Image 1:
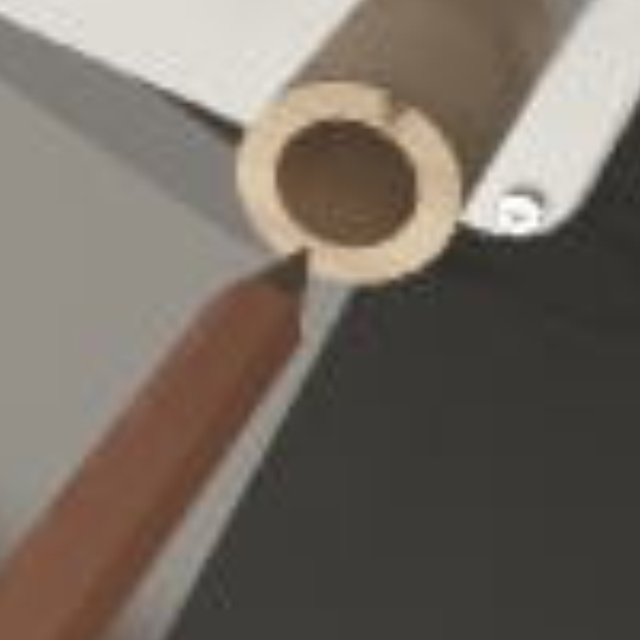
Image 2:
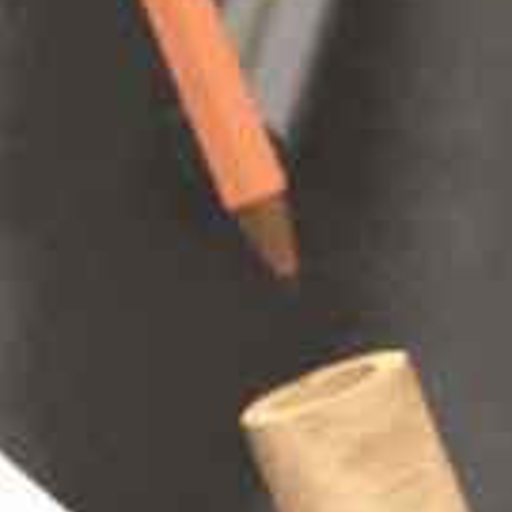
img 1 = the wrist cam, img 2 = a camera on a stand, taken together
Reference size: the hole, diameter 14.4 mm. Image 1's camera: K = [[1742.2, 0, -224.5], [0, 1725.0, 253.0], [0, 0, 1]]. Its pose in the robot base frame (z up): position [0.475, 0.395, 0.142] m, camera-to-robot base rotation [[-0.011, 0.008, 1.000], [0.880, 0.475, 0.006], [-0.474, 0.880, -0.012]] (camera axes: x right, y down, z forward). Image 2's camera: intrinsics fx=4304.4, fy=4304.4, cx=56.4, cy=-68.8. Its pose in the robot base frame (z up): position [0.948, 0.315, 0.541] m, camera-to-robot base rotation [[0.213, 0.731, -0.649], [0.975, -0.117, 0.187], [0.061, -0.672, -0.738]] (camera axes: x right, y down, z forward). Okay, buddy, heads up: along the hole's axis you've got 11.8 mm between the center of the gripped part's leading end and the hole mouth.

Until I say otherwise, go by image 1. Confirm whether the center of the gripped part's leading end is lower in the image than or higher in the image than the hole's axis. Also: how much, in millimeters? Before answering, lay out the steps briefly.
Leading end at (306, 250), hole at (345, 184)
Gap along the axis ≈ 11.8 mm
Pushed straight in, it lands at (343, 198)
Its miss has a component of 14.5 px toward the bottom of the picture
Scale that way ≈ 8.84 px/mm
Offset = 14.5 / 8.84 = 1.6 mm
Final answer: Lower, 1.6 mm
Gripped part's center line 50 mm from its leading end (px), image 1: (95, 541)
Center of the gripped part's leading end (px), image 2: (298, 299)
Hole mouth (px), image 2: (324, 387)
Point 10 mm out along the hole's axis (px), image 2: (294, 314)
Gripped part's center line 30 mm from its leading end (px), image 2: (209, 77)
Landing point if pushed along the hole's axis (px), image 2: (332, 386)
